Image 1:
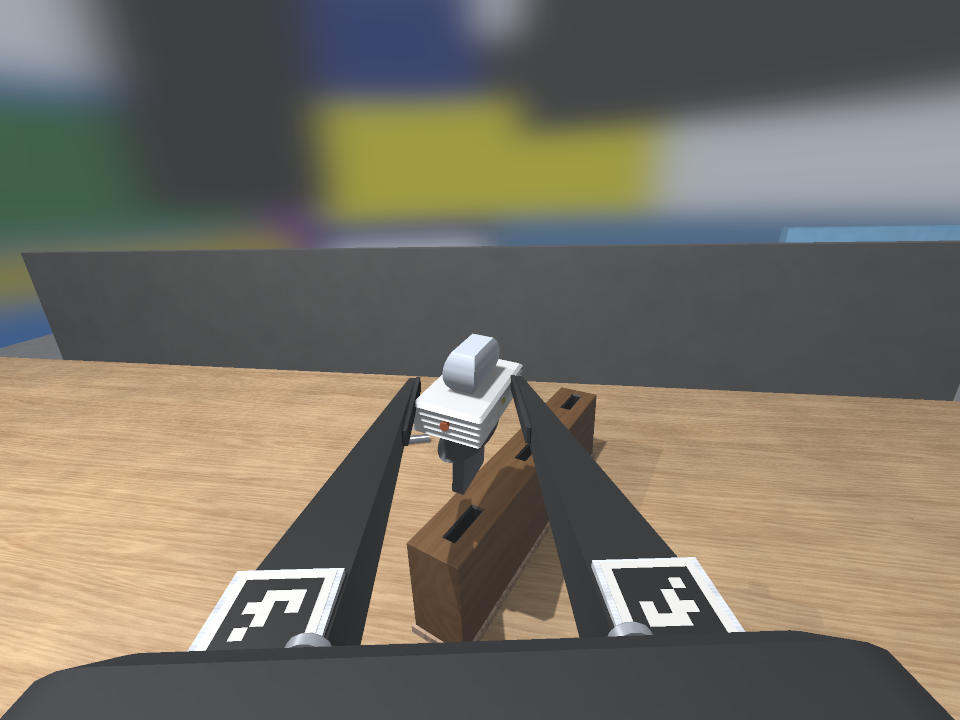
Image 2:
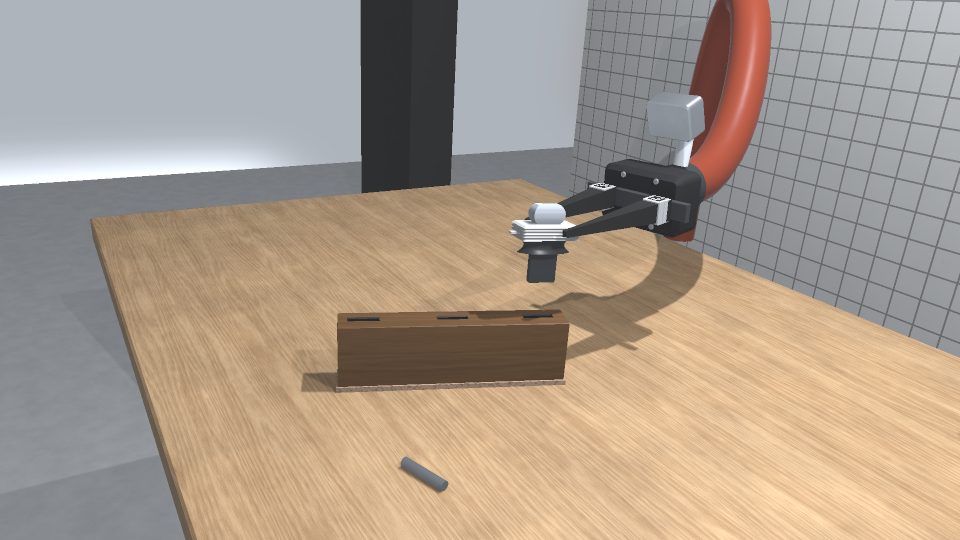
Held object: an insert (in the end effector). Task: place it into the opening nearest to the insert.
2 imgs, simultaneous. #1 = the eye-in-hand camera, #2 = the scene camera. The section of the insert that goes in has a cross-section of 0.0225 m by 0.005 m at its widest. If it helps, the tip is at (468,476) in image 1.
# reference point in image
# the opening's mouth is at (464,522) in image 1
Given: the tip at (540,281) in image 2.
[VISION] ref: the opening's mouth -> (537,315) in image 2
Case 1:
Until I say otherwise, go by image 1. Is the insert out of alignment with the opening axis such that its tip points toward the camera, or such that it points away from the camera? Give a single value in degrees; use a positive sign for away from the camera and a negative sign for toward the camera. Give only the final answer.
5
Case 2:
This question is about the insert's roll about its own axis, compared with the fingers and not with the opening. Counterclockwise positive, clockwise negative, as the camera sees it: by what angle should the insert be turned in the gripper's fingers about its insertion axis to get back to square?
24°
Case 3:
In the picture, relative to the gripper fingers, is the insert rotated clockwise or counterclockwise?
It's rotated clockwise.
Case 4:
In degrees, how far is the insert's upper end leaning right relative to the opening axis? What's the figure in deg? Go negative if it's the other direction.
4
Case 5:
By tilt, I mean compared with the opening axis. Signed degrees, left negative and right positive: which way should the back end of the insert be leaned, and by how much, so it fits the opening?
-4°
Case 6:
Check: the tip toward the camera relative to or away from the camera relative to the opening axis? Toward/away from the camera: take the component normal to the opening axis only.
toward
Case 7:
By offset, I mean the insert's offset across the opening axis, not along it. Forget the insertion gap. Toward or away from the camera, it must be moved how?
Away from the camera
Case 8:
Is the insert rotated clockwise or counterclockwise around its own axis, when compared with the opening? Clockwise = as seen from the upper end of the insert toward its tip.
counterclockwise
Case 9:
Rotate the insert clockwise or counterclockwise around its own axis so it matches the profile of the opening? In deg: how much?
clockwise, 10 degrees
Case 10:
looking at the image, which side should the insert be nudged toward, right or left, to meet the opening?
left
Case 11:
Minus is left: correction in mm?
-3.0 mm
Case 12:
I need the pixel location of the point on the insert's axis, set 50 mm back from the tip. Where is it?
(472,374)
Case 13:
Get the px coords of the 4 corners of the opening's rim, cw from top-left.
(472,506), (481,509), (454,541), (444,536)
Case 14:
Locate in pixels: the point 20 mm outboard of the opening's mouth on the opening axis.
(462,487)
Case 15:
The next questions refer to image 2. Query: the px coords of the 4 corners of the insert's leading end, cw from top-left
(526,281), (551,280), (553,282), (529,283)
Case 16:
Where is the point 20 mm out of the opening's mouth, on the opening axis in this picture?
(539,292)
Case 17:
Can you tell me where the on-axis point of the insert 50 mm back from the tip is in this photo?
(546,220)
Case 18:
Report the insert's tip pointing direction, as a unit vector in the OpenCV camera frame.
[-0.07, 0.96, 0.27]
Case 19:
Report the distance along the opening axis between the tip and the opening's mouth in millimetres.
27.7 mm
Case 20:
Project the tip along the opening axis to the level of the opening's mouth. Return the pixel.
(537,313)
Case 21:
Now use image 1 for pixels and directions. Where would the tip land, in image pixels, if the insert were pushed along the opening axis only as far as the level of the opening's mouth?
(470,527)
